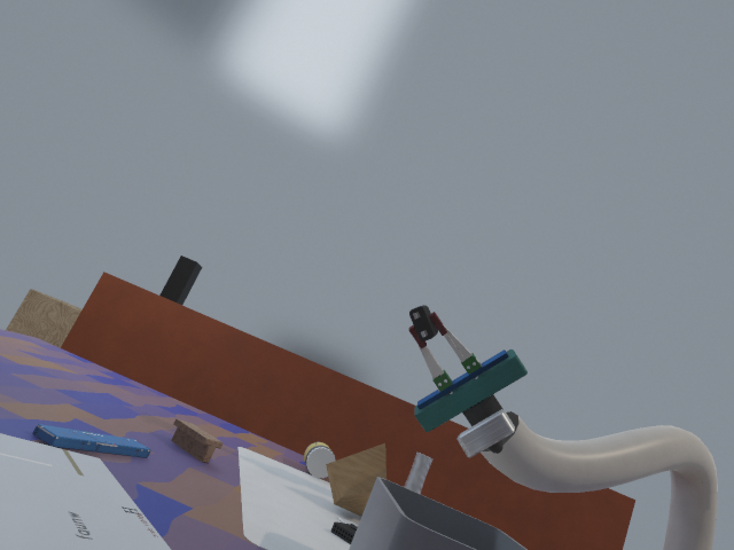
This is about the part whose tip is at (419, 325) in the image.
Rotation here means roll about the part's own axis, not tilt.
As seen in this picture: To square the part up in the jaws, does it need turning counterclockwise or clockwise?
Counterclockwise
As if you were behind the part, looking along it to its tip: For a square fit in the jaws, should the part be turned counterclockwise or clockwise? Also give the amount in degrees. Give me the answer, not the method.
10.0 degrees clockwise
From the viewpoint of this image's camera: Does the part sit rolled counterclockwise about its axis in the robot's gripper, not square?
No
